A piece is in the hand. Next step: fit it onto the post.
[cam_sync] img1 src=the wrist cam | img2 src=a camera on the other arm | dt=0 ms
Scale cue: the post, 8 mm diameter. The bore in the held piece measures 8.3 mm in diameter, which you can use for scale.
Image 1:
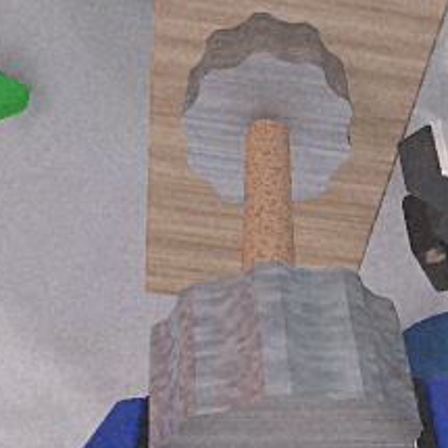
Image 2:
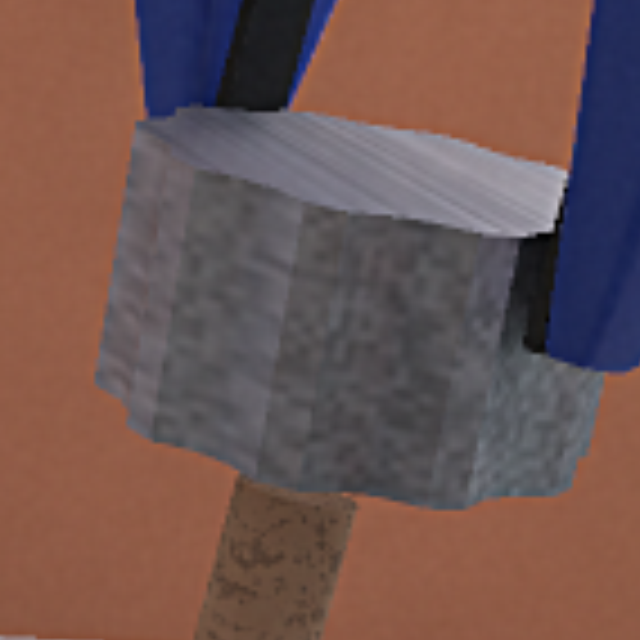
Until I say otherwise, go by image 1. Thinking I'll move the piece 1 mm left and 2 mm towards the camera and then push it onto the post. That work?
No. That move goes the wrong way. Tilt the piece's back end 4° left and 9° towards the camera, pivoting on its leading end. Shift the piece 1 mm left and 2 mm away from the camera. Then slide it straight on.
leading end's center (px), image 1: (274, 340)
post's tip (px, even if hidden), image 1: (268, 318)
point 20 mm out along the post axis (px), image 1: (269, 441)
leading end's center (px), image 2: (345, 414)
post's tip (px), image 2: (297, 489)
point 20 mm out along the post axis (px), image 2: (378, 192)
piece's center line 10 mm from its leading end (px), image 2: (373, 267)
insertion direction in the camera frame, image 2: [-0.26, 0.96, 0.05]
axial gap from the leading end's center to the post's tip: 5 mm
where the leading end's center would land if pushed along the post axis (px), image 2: (323, 495)
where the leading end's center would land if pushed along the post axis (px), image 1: (274, 310)
